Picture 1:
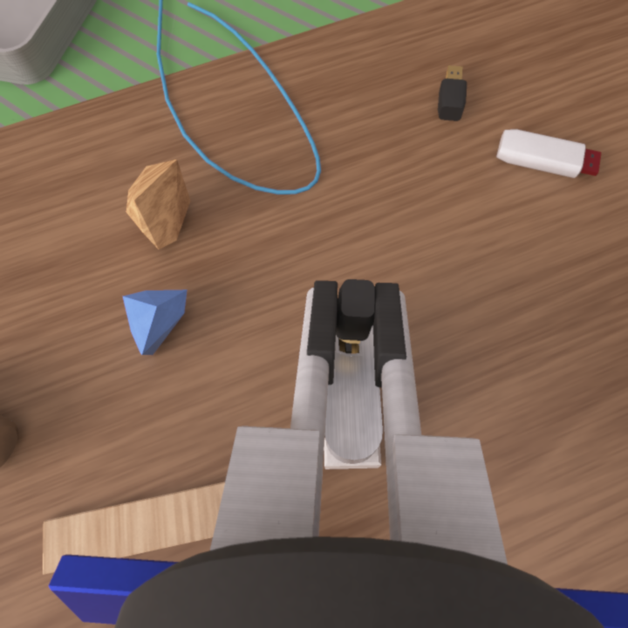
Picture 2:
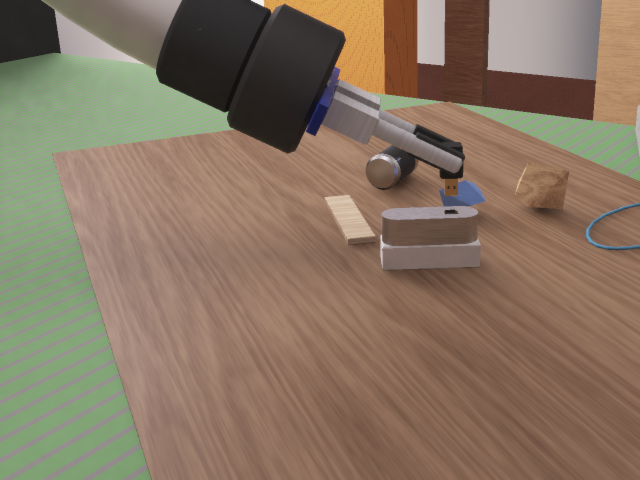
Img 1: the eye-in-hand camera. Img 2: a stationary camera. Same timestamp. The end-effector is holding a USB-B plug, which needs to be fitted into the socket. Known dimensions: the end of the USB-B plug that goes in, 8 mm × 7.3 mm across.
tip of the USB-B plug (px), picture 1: x=349, y=332
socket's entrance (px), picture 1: x=348, y=343
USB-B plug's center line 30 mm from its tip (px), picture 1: x=357, y=300
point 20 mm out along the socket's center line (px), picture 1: x=350, y=324
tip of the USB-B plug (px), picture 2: x=451, y=193
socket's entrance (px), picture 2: x=450, y=211
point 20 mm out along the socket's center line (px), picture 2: x=451, y=181
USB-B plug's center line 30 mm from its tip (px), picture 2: x=451, y=148
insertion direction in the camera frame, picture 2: [0.04, 0.93, 0.37]
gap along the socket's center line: 12 mm
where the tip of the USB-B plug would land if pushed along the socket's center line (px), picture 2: x=450, y=211
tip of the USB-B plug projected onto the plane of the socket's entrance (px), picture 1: x=348, y=343

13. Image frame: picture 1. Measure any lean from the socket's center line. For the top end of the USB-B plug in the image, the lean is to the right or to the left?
right

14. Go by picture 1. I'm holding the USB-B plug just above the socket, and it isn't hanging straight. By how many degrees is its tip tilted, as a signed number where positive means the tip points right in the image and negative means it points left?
-3°
